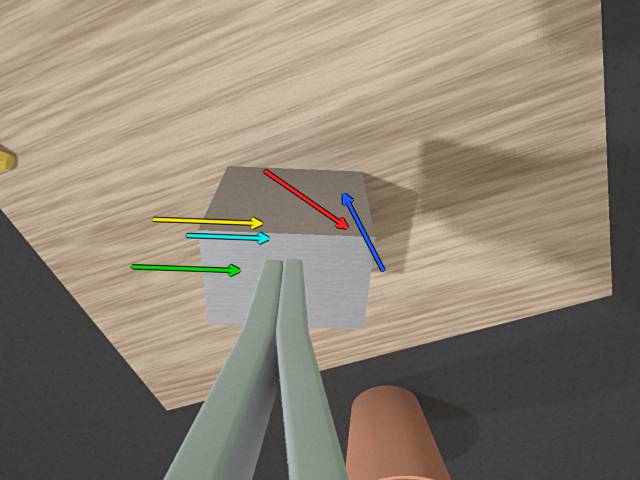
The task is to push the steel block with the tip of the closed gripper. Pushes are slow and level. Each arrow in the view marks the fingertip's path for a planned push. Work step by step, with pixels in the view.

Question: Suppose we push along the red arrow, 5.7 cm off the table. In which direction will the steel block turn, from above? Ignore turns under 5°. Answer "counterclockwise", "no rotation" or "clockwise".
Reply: Center of mass: (291, 242)
Path: (265, 171) to (346, 226)
Looking along the push, its line passes 3.4 cm left of the center of mass.
Pushing on the left turns it clockwise.
Answer: clockwise
